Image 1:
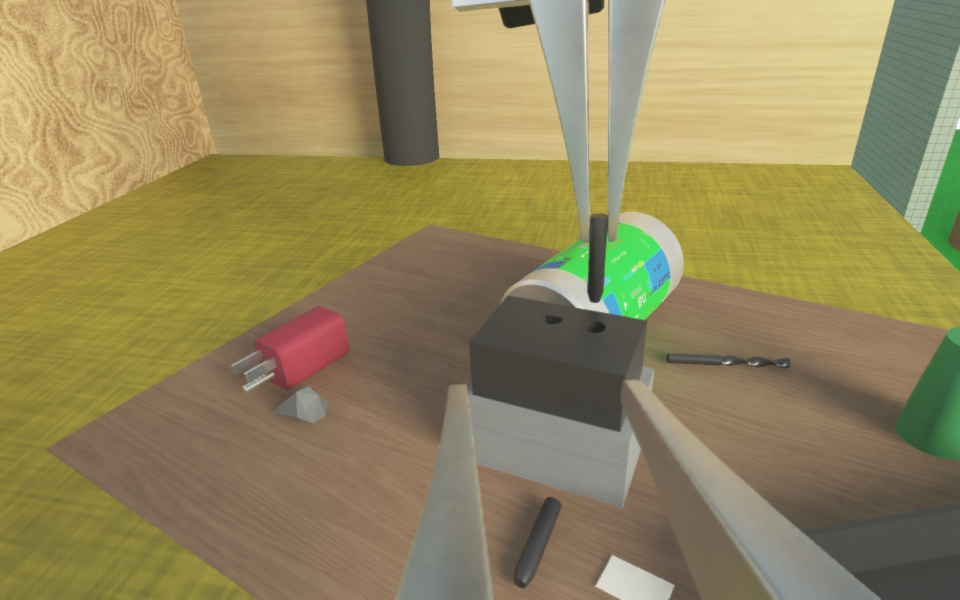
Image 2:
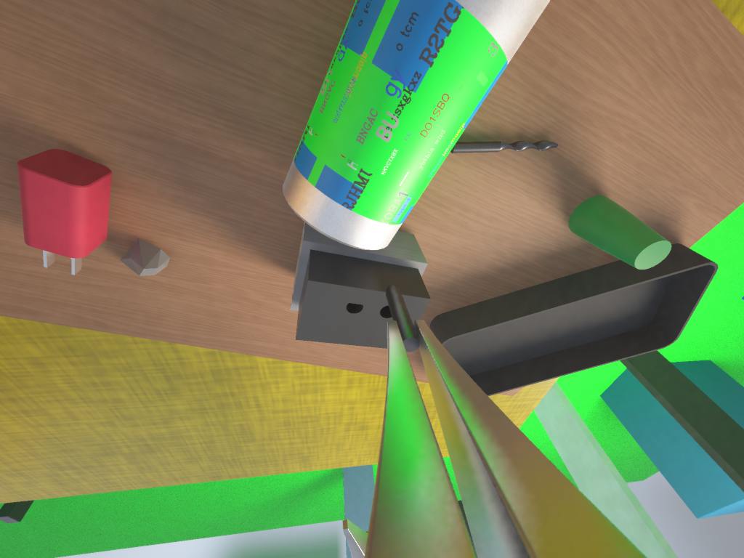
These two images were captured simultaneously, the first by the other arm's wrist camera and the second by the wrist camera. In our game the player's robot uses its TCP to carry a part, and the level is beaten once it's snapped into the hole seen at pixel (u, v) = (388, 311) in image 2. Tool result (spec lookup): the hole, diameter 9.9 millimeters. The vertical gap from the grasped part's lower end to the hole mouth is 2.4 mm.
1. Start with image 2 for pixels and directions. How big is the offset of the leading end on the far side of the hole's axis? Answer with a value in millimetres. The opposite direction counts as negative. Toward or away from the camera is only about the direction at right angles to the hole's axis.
-18
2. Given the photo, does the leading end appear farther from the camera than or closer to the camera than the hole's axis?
Closer
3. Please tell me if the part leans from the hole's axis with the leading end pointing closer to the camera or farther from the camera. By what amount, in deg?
6° farther
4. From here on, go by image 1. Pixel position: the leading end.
(594, 300)
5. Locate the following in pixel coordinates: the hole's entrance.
(594, 326)
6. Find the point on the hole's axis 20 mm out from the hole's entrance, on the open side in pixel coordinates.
(596, 287)
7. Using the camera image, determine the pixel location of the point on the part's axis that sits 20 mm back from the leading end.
(596, 260)
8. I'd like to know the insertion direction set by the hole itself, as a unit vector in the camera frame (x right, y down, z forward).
[0.05, 0.87, 0.49]
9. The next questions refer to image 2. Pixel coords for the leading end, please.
(391, 288)
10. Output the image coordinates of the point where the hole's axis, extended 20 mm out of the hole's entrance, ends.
(395, 339)
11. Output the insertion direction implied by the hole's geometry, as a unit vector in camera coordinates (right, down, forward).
[-0.13, -0.61, 0.78]
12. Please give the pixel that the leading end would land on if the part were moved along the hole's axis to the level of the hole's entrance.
(390, 285)
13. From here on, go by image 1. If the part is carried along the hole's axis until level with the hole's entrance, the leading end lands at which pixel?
(594, 305)
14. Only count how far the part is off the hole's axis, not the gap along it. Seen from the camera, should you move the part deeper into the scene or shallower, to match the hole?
Shallower
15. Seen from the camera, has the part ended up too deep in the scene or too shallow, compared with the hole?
Too deep
